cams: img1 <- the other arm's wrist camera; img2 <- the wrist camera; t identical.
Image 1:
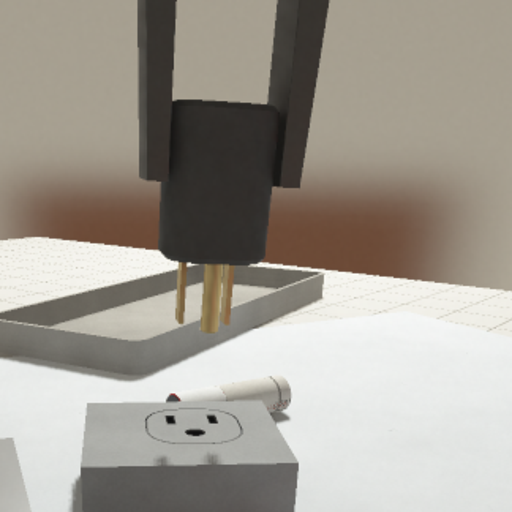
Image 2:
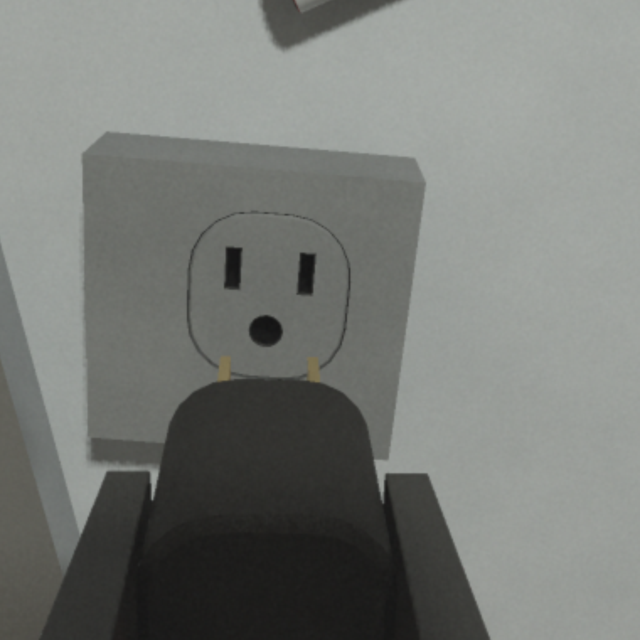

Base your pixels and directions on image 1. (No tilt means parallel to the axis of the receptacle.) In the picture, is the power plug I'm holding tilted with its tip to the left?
Yes
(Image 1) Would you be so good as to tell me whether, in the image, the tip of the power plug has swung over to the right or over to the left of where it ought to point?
It has swung 2° over to the left.
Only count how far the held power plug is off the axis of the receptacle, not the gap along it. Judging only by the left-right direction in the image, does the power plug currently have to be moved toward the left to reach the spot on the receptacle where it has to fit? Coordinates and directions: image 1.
Yes
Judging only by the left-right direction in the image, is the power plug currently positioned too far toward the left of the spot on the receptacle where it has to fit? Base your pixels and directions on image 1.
No
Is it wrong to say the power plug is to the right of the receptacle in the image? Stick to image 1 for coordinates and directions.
No
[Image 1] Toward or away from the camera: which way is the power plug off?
Toward the camera
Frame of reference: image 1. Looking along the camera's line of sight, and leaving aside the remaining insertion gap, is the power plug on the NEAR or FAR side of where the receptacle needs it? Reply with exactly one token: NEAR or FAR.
NEAR
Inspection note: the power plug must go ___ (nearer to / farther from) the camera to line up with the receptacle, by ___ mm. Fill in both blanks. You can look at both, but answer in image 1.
Farther from, 6.0 mm
